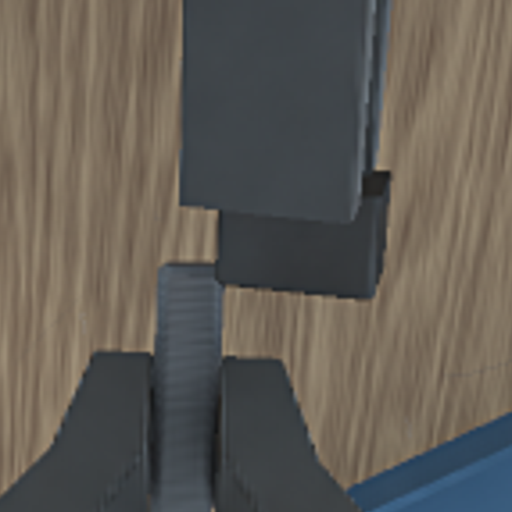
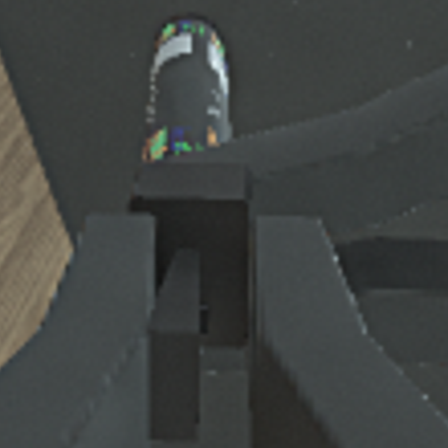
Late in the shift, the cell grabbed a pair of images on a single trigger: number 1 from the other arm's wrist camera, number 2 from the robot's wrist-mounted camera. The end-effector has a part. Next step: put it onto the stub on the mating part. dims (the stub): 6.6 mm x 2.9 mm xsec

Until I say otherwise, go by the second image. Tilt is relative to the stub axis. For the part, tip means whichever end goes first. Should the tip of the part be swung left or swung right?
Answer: It should be swung left.
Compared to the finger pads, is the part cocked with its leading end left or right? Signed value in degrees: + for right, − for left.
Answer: 3
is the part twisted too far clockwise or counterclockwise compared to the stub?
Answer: clockwise
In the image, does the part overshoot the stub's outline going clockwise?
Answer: Yes.
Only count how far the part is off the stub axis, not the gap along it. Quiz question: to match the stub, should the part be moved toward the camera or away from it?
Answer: Away from it
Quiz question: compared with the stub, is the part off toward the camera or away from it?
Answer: Toward it
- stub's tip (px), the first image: (191, 264)
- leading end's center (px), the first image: (300, 276)
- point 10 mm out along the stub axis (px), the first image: (195, 165)
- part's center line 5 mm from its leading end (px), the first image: (303, 225)
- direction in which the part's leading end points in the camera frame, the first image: [-0.01, 0.96, 0.27]
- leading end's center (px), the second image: (194, 233)
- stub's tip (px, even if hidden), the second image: (181, 334)
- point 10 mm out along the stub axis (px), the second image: (179, 380)
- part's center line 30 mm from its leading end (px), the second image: (172, 378)
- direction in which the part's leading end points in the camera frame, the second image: [0.12, -0.27, 0.96]
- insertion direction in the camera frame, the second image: [0.07, -0.25, 0.96]
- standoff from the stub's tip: 0.5 mm
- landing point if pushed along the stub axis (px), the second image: (194, 231)
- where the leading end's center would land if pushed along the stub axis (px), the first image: (300, 281)
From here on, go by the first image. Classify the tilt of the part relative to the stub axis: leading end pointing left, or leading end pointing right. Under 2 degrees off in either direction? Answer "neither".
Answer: neither
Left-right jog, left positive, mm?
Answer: 10.3 mm
